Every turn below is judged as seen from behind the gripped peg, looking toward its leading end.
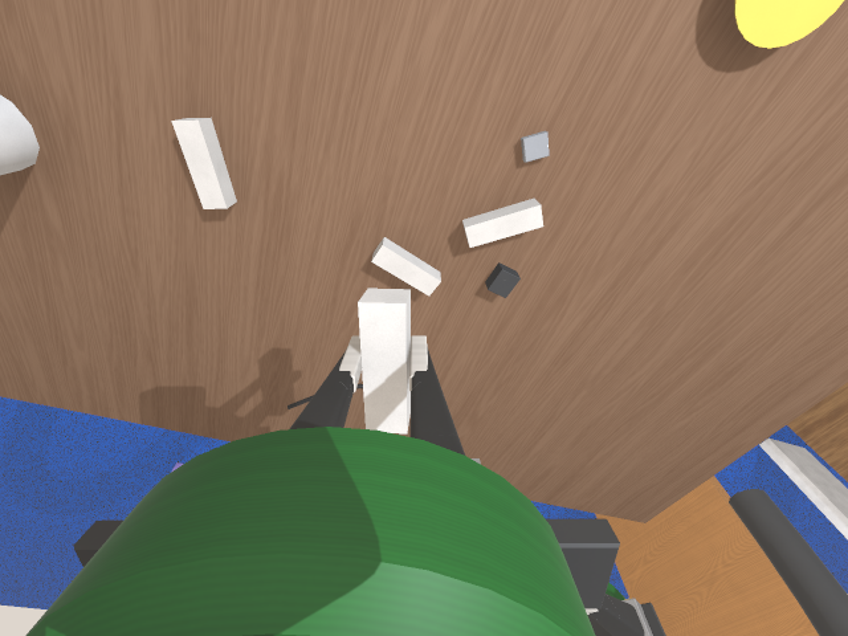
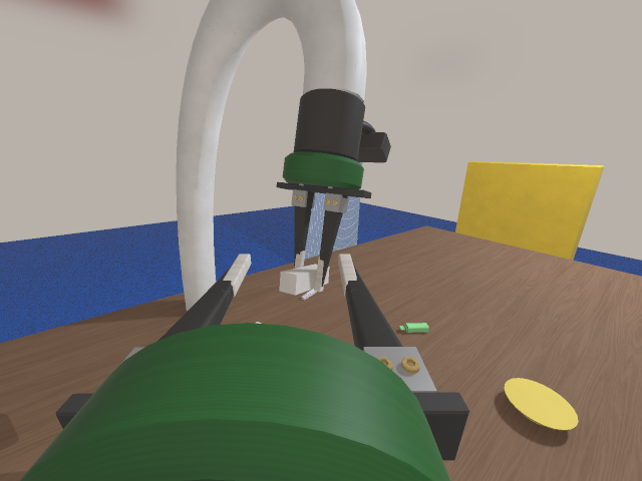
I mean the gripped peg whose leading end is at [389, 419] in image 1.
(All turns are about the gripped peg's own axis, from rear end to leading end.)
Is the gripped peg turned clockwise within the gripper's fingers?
yes
